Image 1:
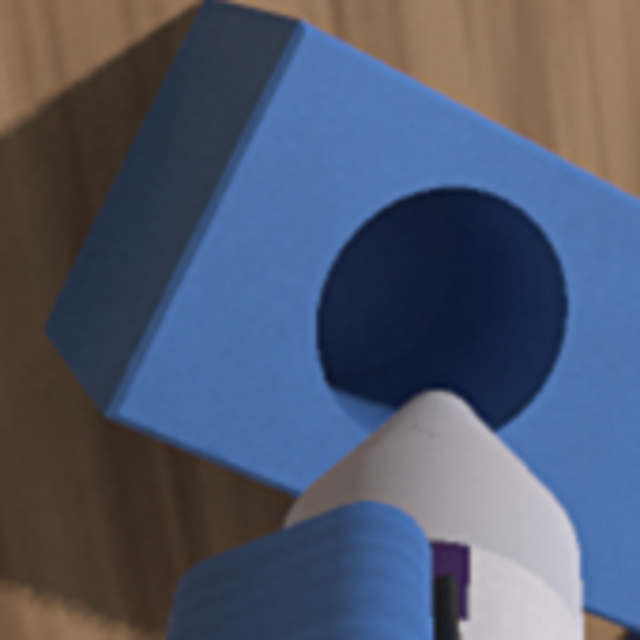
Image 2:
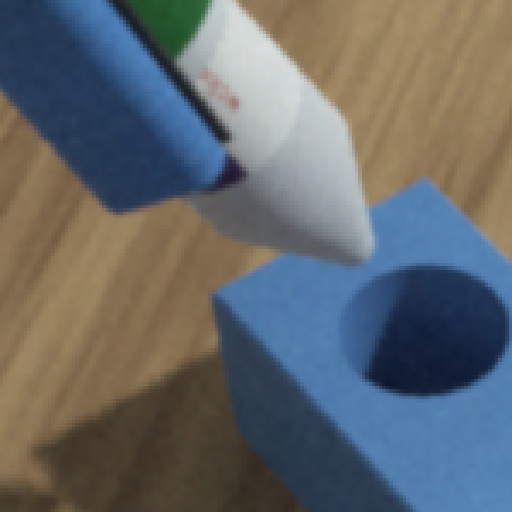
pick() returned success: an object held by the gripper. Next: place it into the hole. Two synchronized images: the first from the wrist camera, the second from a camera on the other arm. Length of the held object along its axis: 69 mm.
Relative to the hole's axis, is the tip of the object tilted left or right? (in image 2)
Right
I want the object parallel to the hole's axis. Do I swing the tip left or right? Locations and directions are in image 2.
Left
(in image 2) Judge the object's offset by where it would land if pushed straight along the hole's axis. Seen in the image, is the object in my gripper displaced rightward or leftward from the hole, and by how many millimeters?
Leftward, 9.1 mm
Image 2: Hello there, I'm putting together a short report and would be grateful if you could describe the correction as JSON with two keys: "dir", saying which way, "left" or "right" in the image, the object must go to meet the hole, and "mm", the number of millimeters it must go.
{"dir": "right", "mm": 9.1}
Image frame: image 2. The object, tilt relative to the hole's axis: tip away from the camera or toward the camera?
Away
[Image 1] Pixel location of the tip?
(436, 419)
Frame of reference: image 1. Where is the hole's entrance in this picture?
(445, 320)
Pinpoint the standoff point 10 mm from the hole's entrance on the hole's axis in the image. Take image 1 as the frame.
(484, 344)
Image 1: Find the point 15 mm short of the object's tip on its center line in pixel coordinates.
(431, 519)
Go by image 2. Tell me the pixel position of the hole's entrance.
(424, 329)
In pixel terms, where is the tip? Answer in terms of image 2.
(357, 250)
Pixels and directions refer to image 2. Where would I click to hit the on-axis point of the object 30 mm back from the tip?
(241, 136)
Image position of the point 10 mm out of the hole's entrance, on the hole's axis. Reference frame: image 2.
(421, 287)
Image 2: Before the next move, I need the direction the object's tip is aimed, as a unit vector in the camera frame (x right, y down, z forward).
[0.39, 0.45, 0.80]
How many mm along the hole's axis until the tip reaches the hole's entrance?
18.8 mm
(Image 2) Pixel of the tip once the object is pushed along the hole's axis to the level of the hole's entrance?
(365, 330)
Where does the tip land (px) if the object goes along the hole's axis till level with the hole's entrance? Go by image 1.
(366, 367)
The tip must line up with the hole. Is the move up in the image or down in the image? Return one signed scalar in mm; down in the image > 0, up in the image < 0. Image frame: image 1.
-4.0
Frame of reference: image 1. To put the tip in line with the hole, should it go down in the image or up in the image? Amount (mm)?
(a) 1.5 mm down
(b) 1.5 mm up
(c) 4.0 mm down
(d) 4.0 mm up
d
